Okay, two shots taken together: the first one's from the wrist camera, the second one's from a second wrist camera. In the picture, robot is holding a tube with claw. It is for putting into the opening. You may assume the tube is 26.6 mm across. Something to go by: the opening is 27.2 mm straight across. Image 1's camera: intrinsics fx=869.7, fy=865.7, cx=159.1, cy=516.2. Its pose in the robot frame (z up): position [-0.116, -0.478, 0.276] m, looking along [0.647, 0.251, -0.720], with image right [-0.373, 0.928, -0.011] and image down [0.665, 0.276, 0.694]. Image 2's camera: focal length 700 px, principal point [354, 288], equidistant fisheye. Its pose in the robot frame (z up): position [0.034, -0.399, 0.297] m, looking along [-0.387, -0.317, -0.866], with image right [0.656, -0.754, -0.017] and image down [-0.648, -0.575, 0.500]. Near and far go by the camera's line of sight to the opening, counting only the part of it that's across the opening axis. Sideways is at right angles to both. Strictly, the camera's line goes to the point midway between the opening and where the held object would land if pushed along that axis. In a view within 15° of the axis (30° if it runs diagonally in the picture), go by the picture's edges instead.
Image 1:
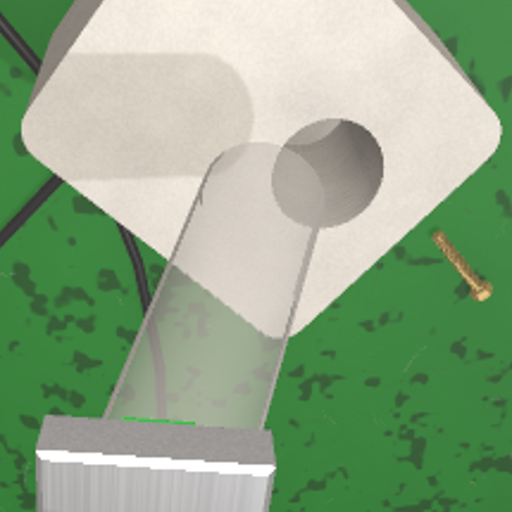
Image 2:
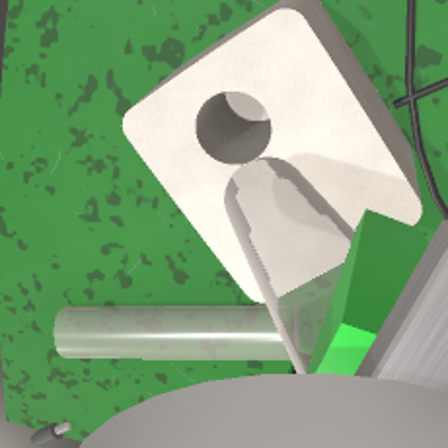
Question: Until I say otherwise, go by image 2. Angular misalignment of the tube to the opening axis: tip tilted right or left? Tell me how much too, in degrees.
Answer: 13 deg left
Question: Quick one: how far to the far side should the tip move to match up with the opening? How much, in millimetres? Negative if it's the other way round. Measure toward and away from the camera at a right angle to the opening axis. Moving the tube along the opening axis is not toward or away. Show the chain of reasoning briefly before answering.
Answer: Image 2: tip at [265, 197], opening at [233, 128]
Image 1: tip at [263, 197], opening at [327, 175]
Let g be the gap along the axis, d the offset away from image 2's camera, and s the offset to the right in image 2
s ≈ 19.5 mm
In image 2 it looks 13.3 mm out along the axis: 0.34 g + 0.93 d - 0.11 s = 13.3
In image 1 it looks -0.9 mm out along the axis: 0.41 g - 0.78 d - 0.48 s = -0.9
Solving: g = 30.8 mm, d = 5.3 mm
So: -5.3
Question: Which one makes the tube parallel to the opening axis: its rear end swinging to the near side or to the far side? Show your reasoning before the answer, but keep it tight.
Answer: Tip at [265, 197]
50 mm back along its center line: [301, 252]
If it were straight, that would be at [239, 274]
The difference has a component of 39.9 px to the near side
At about 3.52 px/mm, that's 39.9 / 3.52 = 11.3 mm
Its rear end leans asin(11.3 / 50) = 13° that way, so its tip points to the far side
So: Far side
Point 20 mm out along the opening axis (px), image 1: [338, 211]
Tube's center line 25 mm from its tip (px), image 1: [237, 272]
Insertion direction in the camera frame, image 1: [0.01, -0.69, 0.72]
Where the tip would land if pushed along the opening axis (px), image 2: [277, 164]
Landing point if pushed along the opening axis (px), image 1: [253, 142]
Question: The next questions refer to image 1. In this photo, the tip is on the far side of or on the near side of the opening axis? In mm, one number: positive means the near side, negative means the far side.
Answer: +13.7
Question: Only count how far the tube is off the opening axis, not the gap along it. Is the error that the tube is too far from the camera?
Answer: No
